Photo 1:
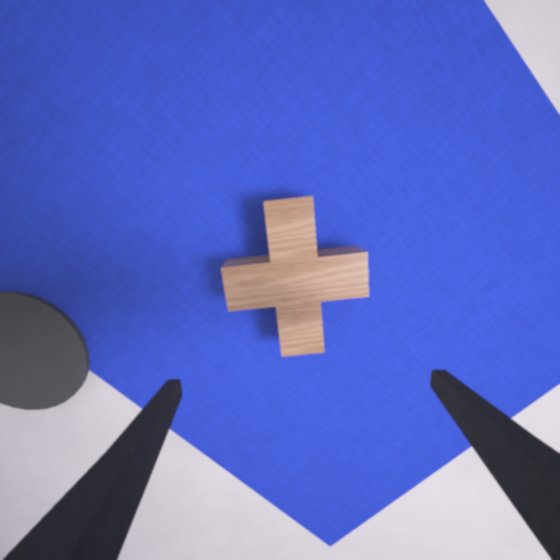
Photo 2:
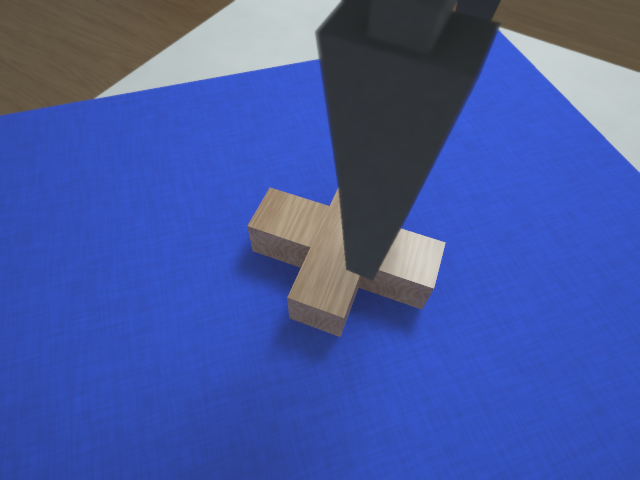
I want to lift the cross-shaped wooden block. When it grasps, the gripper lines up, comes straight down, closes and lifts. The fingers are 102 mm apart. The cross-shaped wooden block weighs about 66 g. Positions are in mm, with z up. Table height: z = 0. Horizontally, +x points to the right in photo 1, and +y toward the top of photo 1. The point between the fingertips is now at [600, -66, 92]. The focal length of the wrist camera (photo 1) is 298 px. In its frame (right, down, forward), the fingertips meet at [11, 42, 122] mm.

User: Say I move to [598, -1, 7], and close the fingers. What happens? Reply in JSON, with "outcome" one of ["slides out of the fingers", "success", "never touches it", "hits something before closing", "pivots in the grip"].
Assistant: {"outcome": "success"}

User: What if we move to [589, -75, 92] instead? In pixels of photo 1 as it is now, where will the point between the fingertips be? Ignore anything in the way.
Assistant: [279, 401]
